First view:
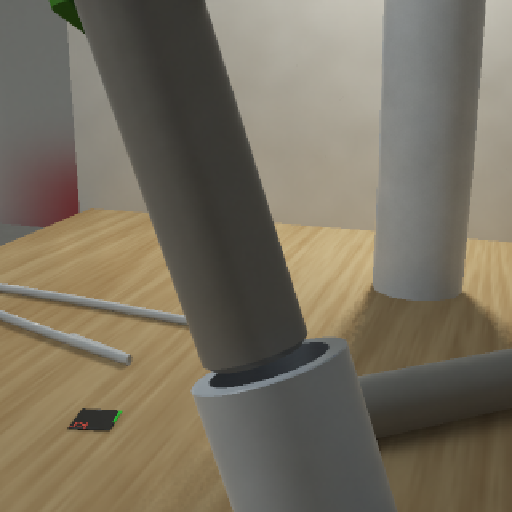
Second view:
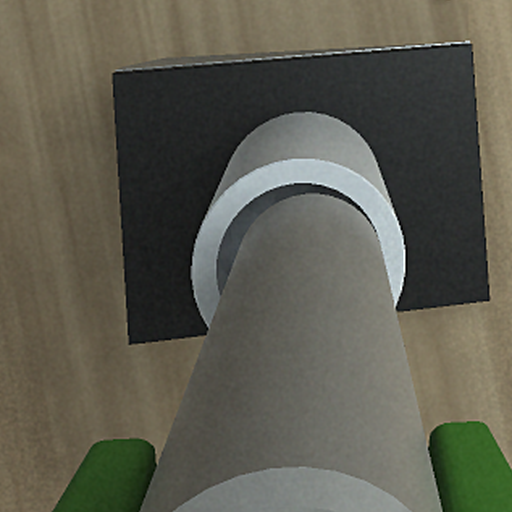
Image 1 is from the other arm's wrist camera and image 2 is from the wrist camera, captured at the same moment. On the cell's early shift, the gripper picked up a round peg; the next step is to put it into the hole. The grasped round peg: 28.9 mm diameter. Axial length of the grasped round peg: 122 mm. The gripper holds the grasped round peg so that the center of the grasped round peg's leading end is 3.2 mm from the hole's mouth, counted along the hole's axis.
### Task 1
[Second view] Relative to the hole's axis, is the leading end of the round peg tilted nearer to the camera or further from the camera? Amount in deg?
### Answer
further, 2.1°
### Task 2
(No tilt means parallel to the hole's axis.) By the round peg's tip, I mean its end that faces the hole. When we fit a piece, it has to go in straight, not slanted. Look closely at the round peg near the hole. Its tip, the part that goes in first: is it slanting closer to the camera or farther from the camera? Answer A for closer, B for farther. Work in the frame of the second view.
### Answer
B
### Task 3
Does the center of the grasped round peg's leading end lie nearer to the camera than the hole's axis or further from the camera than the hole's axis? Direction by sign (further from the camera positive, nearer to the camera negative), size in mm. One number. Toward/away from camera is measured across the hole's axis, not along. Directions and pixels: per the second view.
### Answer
-0.9
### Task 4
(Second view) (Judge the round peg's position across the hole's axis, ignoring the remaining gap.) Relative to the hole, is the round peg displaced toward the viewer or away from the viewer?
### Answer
Toward the viewer
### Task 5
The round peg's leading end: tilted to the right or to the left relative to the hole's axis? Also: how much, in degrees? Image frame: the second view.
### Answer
right, 1.0°
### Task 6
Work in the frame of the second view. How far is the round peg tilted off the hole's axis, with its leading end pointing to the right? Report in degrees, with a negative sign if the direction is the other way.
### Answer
1.0
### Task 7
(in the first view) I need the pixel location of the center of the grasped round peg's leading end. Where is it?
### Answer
[257, 355]
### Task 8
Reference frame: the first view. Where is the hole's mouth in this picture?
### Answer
[268, 364]
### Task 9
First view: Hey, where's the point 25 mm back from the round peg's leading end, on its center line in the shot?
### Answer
[227, 263]
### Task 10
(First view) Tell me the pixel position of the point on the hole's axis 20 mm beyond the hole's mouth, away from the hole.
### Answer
[245, 291]
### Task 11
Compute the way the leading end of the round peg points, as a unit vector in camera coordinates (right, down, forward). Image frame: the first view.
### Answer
[0.28, 0.91, 0.31]
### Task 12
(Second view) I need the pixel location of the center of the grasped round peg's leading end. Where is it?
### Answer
[310, 265]
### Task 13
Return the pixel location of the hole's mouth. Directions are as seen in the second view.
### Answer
[300, 265]
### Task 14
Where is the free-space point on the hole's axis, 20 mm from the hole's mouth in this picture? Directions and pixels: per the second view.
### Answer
[299, 298]
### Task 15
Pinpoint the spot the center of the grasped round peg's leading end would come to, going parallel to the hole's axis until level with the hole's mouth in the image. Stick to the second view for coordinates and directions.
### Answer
[310, 261]
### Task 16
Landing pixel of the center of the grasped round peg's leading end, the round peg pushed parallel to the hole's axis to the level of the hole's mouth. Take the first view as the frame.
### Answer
[260, 366]
